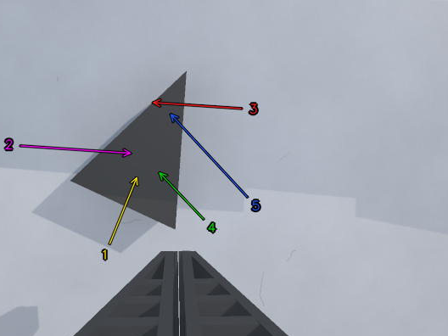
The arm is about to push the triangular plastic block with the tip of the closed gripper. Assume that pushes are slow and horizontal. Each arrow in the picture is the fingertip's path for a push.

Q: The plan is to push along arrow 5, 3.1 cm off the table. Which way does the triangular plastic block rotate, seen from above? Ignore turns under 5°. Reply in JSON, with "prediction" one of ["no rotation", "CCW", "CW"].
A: {"prediction": "CCW"}
